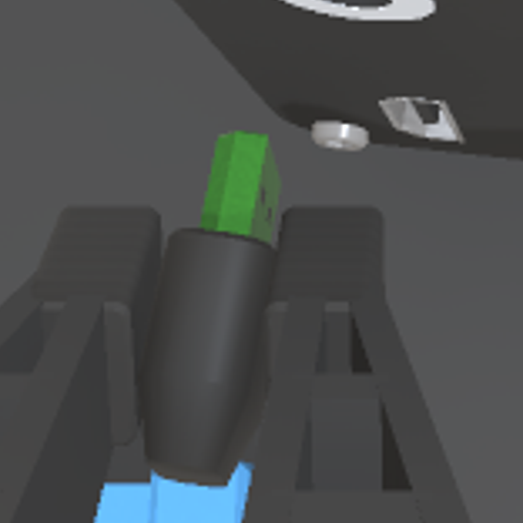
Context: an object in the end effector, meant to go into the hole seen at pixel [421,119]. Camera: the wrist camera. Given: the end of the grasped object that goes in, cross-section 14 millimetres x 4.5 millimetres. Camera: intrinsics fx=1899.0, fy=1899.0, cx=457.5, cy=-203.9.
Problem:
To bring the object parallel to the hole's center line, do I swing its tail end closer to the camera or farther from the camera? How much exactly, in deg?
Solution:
farther, 6°

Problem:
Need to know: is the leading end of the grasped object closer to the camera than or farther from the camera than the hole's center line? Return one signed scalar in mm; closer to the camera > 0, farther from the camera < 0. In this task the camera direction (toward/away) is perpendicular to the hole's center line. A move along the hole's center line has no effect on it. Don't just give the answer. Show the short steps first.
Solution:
Tip at (250, 154), hole at (421, 119)
Gap along the axis ≈ 4.5 mm
Pushed straight in, it lands at (258, 104)
Its miss has a component of 10.1 px farther from the camera
Scale that way ≈ 2.32 px/mm
Offset = 10.1 / 2.32 = 4.4 mm
Answer: -4.4

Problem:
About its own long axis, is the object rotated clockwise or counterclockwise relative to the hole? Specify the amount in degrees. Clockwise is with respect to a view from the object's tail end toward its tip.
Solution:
clockwise, 6°

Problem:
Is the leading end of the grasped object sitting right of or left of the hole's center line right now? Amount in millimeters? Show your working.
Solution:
Tip at (250, 154), hole at (421, 119)
Gap along the axis ≈ 4.5 mm
Pushed straight in, it lands at (258, 104)
Its miss has a component of 162.8 px left
Scale that way ≈ 11.44 px/mm
Offset = 162.8 / 11.44 = 14.2 mm
Answer: left, 14.2 mm

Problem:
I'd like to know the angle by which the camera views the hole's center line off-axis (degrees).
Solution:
78°

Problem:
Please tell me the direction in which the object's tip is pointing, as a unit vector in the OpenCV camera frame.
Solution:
[0.14, -0.88, 0.46]

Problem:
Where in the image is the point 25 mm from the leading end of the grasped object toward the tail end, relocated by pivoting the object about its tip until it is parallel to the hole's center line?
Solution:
(198, 454)
